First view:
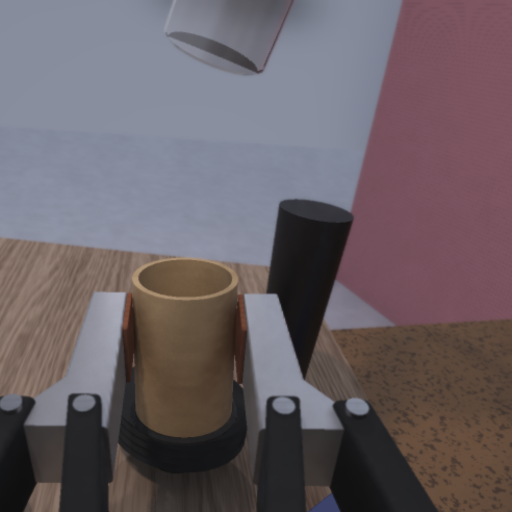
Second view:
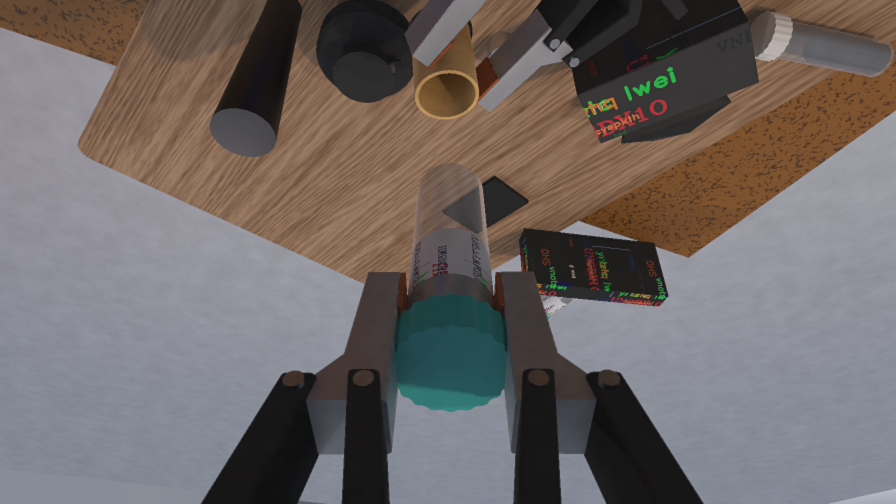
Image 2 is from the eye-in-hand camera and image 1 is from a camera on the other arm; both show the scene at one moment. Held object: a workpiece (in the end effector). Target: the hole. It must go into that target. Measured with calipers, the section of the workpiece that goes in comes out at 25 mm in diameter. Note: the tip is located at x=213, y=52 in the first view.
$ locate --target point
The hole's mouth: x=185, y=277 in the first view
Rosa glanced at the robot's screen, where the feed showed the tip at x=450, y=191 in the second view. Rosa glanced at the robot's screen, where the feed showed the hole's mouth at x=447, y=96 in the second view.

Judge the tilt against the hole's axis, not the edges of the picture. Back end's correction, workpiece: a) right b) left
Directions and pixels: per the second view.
a

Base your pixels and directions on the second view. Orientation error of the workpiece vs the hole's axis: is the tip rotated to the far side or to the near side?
Far side

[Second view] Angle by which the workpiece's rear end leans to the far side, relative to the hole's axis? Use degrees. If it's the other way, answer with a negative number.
-23

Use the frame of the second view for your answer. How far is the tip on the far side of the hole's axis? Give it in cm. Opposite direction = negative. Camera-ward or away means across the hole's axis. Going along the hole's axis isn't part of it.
-0.54

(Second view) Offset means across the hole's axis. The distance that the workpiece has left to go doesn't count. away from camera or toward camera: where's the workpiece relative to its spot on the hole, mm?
toward camera, 5.4 mm

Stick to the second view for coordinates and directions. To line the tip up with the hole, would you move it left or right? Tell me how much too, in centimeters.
Right, 0.29 cm

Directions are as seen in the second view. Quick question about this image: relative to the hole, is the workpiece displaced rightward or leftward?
It's displaced leftward.

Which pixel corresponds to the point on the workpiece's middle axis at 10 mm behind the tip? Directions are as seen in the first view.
x=229, y=10

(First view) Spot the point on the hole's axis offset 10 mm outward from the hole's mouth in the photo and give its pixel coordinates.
x=185, y=242

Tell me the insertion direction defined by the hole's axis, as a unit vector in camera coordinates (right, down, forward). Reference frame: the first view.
[-0.01, 0.93, 0.38]

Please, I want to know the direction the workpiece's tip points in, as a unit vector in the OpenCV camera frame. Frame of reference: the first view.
[-0.34, 0.76, 0.55]

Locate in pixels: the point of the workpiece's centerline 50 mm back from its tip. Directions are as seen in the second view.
x=450, y=269

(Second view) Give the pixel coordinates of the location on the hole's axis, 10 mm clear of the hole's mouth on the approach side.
x=448, y=112

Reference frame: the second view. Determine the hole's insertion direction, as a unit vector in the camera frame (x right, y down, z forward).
[-0.08, -0.85, 0.52]

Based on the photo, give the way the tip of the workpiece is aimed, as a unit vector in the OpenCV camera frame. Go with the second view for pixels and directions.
[0.00, -0.58, 0.82]

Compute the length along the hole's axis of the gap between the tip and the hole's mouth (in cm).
5.77 cm

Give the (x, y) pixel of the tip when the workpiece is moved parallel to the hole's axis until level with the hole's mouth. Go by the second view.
x=439, y=87

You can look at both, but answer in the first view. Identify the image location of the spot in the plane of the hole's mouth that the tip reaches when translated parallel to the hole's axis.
x=207, y=279
